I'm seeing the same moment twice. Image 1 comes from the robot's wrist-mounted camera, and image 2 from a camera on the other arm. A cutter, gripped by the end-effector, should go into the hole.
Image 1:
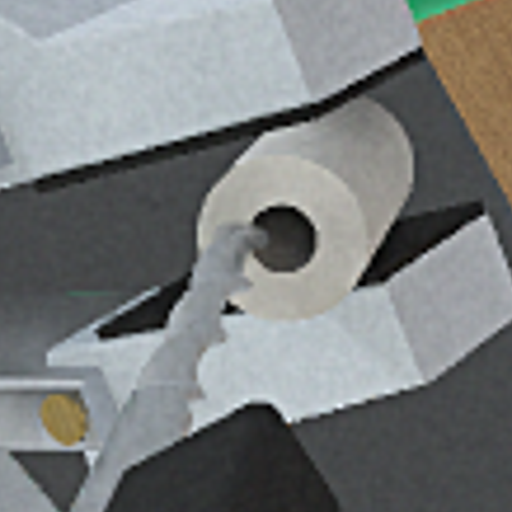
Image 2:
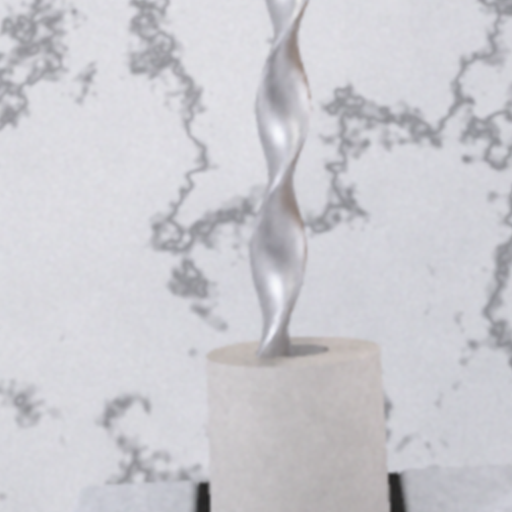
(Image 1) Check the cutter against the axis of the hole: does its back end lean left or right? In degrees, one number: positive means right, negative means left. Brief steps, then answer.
Leading end at [242, 235]
30 mm back along its center line: [169, 391]
If it were straight, that would be at [137, 360]
The difference has a component of 30.0 px right
At about 16.93 px/mm, that's 30.0 / 16.93 = 1.8 mm
Its back end leans asin(1.8 / 30) = 3° that way, so its leading end points left
=> 3

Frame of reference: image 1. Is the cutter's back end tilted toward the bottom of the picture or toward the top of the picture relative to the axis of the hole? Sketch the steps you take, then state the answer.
Leading end at [242, 235]
30 mm back along its center line: [169, 391]
If it were straight, that would be at [137, 360]
The difference has a component of 31.2 px toward the bottom of the picture
At about 16.45 px/mm, that's 31.2 / 16.45 = 1.9 mm
Its back end leans asin(1.9 / 30) = 4° that way, so its leading end points toward the top of the picture
=> Down

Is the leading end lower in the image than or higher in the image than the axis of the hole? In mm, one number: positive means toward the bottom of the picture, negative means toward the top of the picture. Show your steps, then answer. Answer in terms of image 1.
Leading end at [242, 235], hole at [282, 239]
Gap along the axis ≈ 0.2 mm
Pushed straight in, it lands at [243, 234]
Its miss has a component of 4.2 px toward the top of the picture
Scale that way ≈ 13.75 px/mm
Offset = 4.2 / 13.75 = 0.3 mm
=> -0.3
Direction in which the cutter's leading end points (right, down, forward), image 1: [0.01, -0.28, 0.96]
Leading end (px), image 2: [274, 354]
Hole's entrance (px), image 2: [293, 350]
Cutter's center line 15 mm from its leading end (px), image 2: [282, 129]
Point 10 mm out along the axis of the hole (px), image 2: [286, 204]
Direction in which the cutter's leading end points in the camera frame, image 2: [-0.03, 0.98, -0.18]
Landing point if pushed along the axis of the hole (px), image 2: [274, 357]

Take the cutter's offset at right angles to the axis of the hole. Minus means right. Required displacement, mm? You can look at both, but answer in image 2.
-1.3 mm

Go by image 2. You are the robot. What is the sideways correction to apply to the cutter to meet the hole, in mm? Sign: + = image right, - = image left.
+1.3 mm
